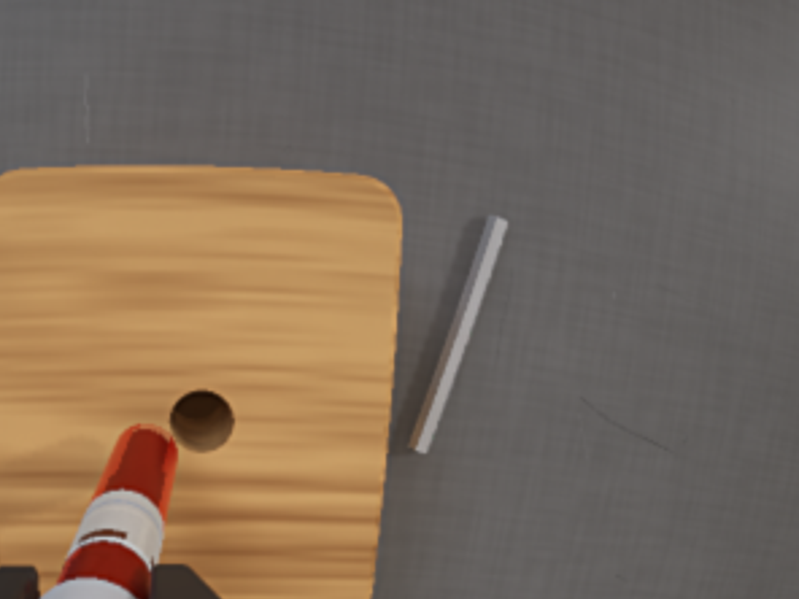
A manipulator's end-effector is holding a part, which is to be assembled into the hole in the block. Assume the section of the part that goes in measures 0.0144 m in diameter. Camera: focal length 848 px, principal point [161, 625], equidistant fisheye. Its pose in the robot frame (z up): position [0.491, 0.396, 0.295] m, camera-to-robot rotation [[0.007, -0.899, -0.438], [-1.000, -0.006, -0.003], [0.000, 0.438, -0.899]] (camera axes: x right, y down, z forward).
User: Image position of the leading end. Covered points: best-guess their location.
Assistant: [146, 452]
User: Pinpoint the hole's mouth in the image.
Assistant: [201, 421]
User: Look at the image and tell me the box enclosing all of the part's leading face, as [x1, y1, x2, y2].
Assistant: [117, 425, 175, 479]
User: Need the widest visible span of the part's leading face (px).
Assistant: 58 px
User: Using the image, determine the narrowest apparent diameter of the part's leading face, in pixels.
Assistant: 54 px
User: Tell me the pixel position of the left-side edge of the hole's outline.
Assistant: [169, 421]
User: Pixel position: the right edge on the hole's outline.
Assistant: [234, 422]
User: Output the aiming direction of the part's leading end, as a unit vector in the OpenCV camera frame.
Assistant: [0.08, -0.50, 0.86]
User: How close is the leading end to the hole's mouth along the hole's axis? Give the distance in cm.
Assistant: Unclear from nearly end-on: probably 0.00 to 1.80 cm. A side view would settle it.
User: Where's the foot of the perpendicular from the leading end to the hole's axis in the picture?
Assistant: [203, 430]
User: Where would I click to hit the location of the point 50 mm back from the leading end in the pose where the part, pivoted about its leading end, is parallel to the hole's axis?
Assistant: [141, 525]
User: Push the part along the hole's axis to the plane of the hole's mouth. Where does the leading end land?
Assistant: [147, 443]
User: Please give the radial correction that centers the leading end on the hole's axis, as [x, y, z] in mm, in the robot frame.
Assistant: [5.3, -12.7, 0.0]
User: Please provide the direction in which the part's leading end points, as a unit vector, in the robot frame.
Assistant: [0.07, -0.08, -0.99]
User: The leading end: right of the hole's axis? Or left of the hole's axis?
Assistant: left
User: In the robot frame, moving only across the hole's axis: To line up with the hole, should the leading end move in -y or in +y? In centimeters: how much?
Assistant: -y, 1.27 cm
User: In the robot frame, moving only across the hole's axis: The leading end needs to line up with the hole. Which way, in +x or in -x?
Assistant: +x
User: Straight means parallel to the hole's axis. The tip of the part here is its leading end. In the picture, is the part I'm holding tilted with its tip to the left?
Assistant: No
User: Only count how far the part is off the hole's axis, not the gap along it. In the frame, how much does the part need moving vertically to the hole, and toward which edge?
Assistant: 5.2 mm, toward the top edge
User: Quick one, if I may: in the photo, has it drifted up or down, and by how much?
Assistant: Down, 5.2 mm
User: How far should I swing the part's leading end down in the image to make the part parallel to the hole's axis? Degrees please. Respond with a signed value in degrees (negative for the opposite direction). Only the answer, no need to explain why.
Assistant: 4
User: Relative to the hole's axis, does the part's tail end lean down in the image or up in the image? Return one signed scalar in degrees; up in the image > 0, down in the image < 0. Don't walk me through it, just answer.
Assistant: -4
